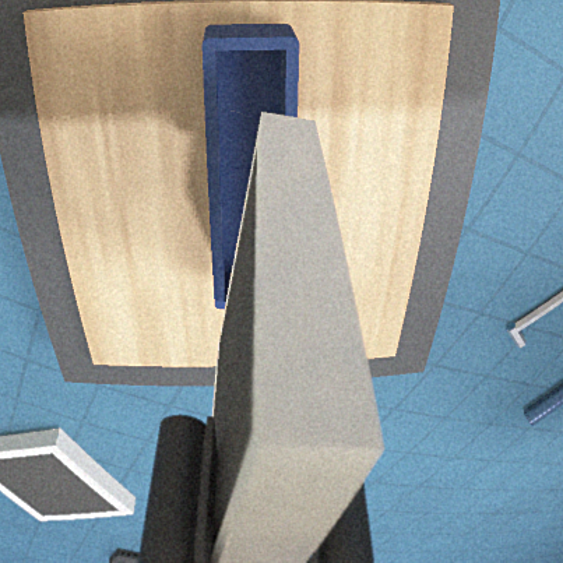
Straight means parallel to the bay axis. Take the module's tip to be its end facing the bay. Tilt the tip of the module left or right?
Left

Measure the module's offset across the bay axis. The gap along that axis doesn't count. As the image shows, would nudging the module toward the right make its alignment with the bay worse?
Yes

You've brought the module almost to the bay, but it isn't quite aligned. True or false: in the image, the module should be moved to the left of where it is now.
True

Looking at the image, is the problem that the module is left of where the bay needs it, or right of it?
It's right of it.

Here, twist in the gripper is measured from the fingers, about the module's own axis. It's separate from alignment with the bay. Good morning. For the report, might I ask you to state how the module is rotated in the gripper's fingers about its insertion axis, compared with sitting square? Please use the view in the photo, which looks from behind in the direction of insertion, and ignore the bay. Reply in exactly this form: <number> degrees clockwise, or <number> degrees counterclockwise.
10 degrees clockwise

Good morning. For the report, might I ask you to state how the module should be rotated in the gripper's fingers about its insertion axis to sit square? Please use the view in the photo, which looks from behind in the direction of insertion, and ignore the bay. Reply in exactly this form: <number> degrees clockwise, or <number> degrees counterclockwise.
10 degrees counterclockwise

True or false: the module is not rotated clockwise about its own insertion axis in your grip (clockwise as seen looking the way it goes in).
False

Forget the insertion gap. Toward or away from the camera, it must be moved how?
Toward the camera

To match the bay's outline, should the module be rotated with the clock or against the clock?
against
